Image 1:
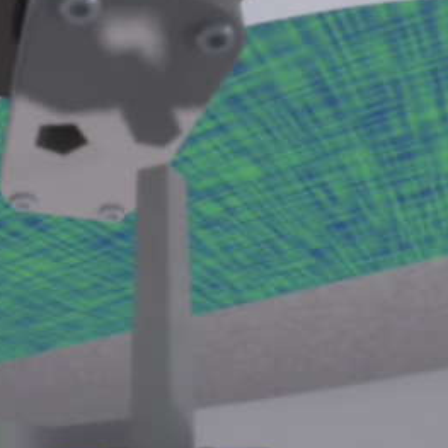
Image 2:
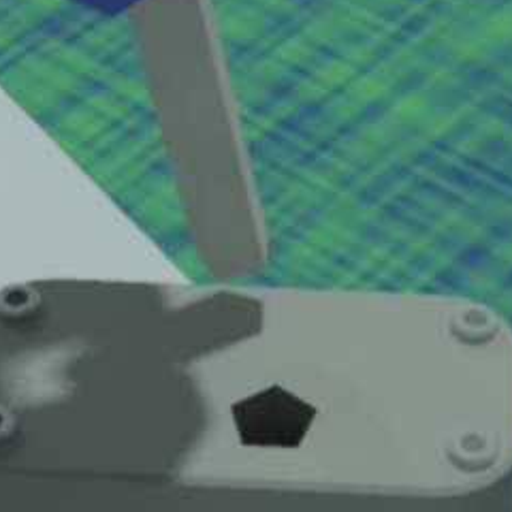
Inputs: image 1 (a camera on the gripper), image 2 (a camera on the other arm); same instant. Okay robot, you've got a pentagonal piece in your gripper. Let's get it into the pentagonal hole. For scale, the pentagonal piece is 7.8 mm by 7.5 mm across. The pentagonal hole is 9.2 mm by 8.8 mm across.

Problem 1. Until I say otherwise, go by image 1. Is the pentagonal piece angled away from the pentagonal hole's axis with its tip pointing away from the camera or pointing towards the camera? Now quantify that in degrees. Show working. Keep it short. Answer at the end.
If it were straight, the pentagonal piece would be seen about 57° from end-on
It's seen about 47° from end-on
Its tail end leans 57 - 47 = 10° towards the camera, so its tip points away from the camera
=> away, 10°
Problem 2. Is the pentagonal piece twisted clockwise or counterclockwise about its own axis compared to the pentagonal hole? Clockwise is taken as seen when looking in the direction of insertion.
counterclockwise
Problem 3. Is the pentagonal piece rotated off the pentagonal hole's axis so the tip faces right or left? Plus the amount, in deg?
right, 3°
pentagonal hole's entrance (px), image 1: (60, 138)
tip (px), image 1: (159, 180)
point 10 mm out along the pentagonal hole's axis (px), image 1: (56, 190)
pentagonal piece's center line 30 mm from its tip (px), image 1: (159, 359)
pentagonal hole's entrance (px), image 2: (272, 418)
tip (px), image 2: (235, 253)
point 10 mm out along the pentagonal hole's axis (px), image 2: (271, 350)
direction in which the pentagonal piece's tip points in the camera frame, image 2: [0.15, 0.56, 0.81]
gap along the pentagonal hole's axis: 8.7 mm
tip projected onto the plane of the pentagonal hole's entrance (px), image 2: (237, 313)
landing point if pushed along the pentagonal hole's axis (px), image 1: (157, 136)
